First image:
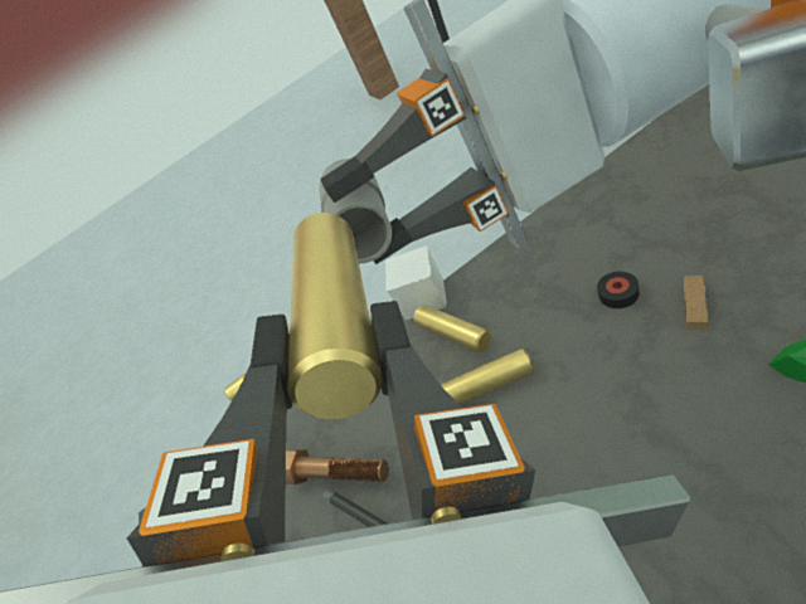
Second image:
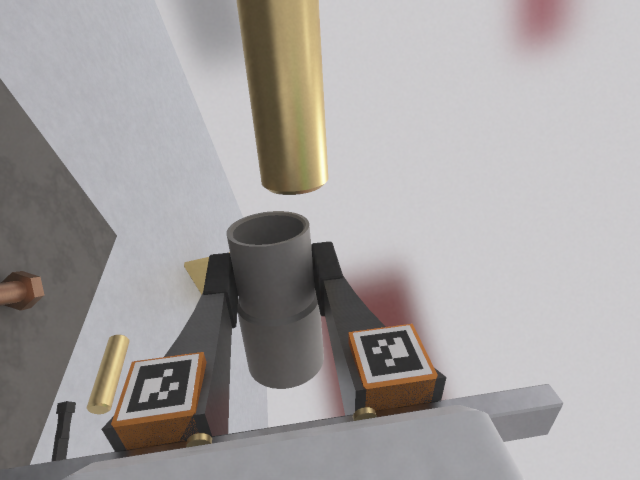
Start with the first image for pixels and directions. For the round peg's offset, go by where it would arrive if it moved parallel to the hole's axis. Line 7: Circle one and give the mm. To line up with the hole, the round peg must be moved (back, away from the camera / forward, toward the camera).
Back, away from the camera, 6 mm

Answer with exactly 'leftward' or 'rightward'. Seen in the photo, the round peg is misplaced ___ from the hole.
leftward

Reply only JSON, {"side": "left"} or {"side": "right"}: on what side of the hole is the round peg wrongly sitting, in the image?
{"side": "left"}
